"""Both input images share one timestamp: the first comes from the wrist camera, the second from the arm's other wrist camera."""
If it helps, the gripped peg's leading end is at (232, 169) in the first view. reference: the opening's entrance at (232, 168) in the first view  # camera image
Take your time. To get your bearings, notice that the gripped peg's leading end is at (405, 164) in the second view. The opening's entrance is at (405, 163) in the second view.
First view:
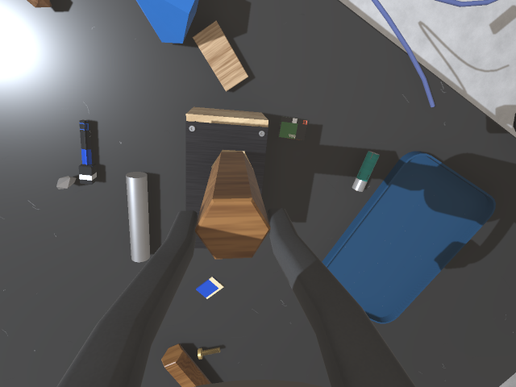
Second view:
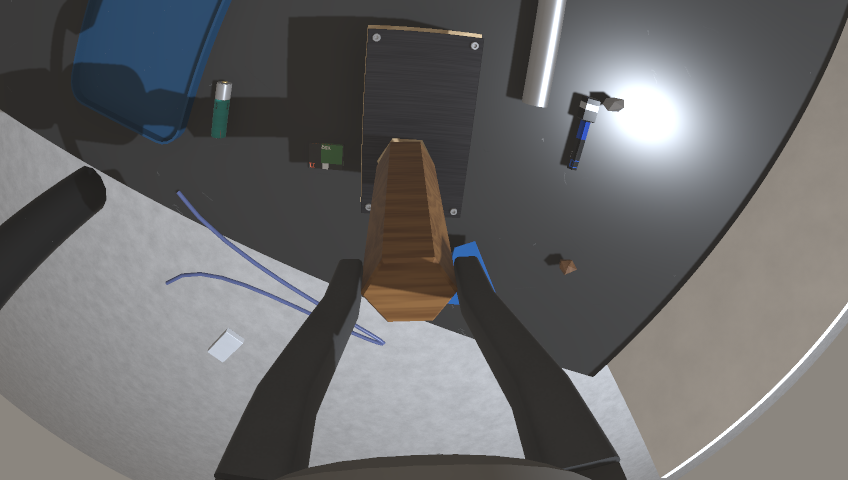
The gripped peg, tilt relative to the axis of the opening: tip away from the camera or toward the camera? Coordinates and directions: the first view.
Away
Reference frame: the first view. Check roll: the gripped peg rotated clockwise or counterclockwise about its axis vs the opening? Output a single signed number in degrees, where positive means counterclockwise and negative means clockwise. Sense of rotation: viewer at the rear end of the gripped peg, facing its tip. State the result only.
4
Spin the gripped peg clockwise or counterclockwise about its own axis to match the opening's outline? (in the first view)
Clockwise
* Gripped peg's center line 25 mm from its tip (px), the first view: (232, 177)
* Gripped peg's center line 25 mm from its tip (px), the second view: (406, 181)
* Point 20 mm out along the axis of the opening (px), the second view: (405, 174)
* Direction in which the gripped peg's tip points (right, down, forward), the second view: [-0.09, -0.56, 0.83]
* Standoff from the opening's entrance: 2.9 mm
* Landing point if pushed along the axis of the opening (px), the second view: (405, 163)
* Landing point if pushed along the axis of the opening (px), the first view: (232, 168)
